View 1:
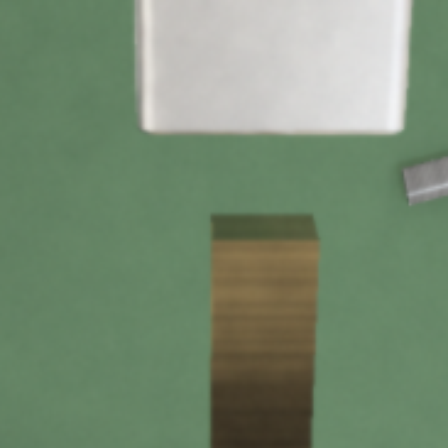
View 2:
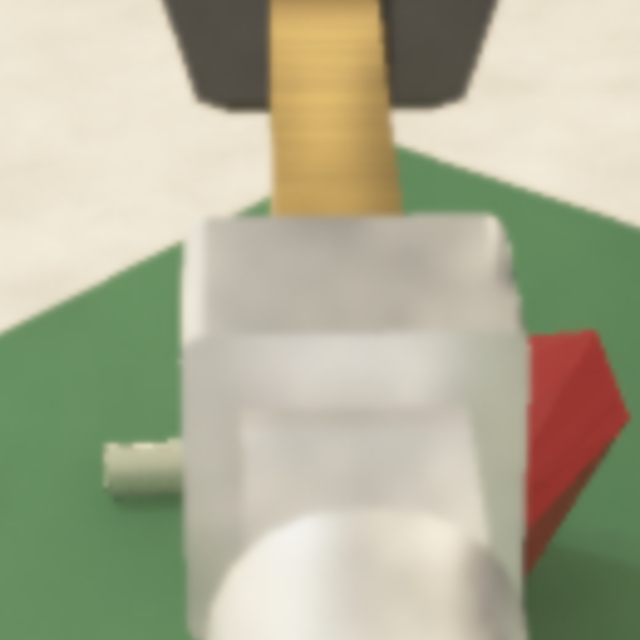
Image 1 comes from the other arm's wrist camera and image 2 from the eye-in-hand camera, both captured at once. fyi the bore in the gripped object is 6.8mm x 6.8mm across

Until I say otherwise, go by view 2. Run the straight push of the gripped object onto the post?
Yes. It's lined up and straight, so guide it straight on.
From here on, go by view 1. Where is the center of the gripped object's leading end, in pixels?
(266,109)
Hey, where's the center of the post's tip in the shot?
(263,226)
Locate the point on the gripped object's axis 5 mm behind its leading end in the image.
(267,21)
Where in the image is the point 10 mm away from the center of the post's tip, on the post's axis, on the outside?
(267,58)
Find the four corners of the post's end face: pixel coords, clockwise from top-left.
(210,213), (312,213), (319,240), (211,240)
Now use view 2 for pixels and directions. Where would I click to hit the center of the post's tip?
(340,305)
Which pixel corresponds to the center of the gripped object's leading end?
(344,363)
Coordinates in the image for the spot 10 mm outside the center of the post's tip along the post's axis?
(346,386)
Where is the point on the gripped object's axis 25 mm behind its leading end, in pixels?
(363,603)
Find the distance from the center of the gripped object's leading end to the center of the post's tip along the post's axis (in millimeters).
7.1 mm
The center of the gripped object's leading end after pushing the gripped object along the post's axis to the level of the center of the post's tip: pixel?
(340,307)
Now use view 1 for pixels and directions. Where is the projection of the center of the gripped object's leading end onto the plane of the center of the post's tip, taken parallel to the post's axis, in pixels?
(263,226)
